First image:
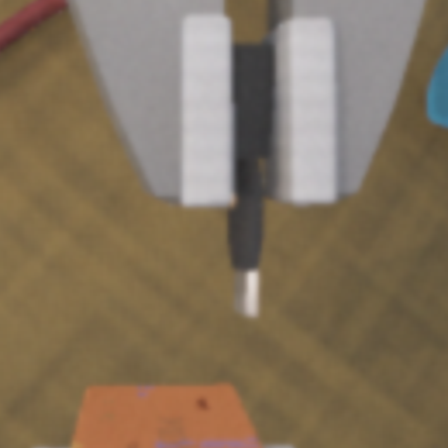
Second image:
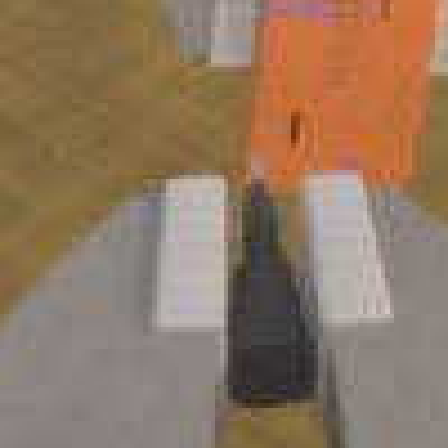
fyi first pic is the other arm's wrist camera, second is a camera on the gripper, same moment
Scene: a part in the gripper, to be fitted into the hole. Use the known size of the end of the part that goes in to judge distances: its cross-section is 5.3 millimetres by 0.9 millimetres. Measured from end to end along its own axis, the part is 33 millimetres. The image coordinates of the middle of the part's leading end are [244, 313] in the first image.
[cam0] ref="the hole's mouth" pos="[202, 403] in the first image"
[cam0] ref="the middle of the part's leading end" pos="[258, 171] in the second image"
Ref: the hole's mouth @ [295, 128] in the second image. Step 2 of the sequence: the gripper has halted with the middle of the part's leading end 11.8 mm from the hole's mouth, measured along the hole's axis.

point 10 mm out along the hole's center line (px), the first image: [202, 326]
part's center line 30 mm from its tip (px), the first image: [244, 67]
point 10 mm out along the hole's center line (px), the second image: [301, 175]
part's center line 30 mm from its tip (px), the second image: [269, 357]
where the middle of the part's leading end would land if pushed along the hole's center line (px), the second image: [254, 116]
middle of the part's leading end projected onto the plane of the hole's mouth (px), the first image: [243, 405]
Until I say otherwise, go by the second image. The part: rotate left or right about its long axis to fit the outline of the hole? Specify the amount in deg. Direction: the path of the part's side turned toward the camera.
Can't tell exactly from this view: somewhere between 8° right and 37° right. I'd look again from closer, or from another side.
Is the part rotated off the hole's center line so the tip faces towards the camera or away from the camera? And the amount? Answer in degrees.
away, 2°
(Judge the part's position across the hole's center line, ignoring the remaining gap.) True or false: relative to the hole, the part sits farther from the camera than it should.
False
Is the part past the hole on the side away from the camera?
No
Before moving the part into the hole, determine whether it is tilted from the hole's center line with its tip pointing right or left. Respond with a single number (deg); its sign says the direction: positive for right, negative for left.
0
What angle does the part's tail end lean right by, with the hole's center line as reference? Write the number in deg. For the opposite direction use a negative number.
0
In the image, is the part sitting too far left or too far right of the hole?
Left
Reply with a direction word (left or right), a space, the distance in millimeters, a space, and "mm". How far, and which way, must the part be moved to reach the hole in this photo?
right 4.5 mm
